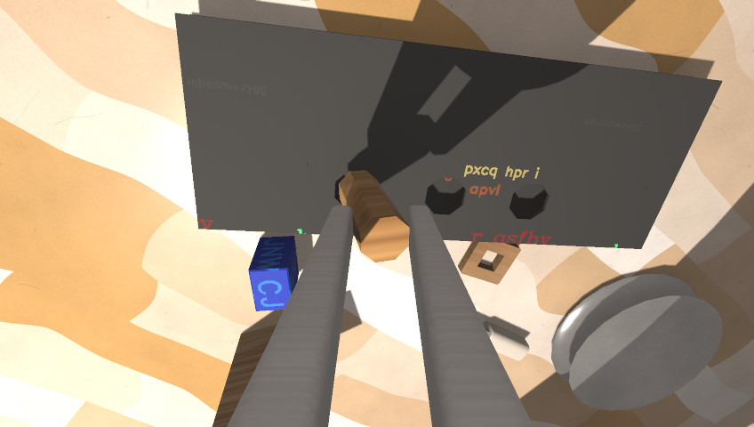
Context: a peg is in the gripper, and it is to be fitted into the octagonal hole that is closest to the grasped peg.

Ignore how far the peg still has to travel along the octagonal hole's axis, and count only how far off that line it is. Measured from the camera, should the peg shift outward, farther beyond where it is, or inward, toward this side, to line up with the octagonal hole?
Outward
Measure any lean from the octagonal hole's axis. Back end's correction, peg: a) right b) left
b
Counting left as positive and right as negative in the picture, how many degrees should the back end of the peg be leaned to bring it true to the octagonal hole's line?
8°
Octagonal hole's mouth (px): x=355, y=190
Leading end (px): x=358, y=189
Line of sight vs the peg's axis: 25°
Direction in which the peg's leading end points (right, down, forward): [-0.25, -0.43, 0.87]
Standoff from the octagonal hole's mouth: 9.9 mm
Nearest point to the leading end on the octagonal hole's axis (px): x=356, y=200
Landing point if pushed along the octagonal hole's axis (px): x=357, y=179
